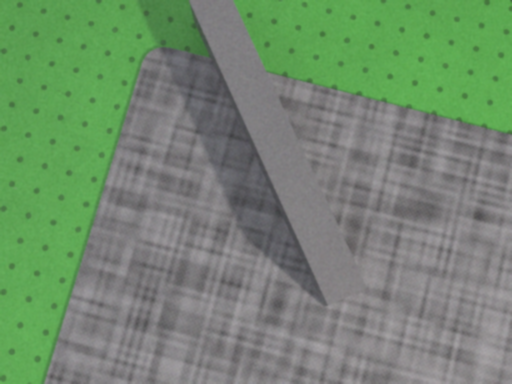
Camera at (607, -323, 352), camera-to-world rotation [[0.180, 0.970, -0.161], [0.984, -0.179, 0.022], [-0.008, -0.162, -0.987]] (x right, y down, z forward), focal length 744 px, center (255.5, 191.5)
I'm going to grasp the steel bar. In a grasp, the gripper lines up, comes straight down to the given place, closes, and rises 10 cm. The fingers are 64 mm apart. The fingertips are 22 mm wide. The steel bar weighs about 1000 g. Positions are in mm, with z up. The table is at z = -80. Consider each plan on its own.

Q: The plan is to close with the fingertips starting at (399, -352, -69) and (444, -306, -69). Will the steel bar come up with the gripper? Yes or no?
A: No

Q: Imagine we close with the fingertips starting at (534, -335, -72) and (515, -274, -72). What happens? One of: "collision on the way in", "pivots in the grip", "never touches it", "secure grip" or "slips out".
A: secure grip

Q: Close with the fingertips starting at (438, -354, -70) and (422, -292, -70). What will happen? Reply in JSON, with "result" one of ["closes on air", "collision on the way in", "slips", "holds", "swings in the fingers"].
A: {"result": "swings in the fingers"}

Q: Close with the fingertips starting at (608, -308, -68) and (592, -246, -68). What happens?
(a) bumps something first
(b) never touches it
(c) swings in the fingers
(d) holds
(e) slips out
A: c
